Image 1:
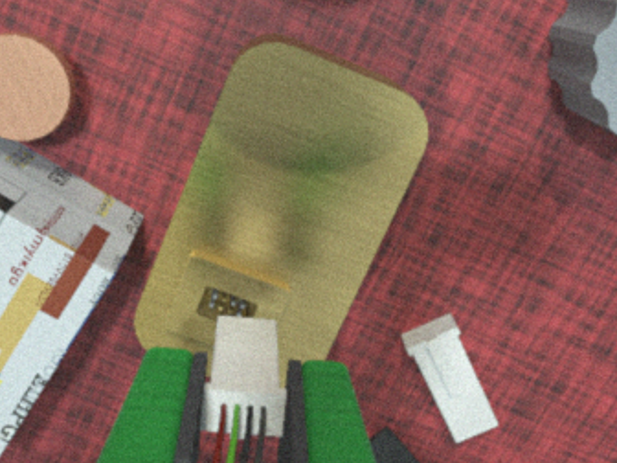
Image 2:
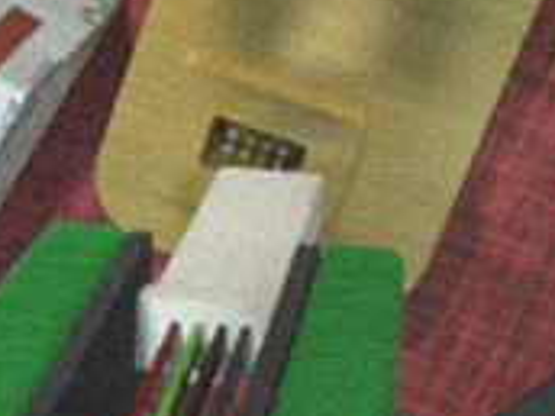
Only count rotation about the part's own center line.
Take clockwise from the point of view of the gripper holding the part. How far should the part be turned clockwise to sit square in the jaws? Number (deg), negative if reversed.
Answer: 0
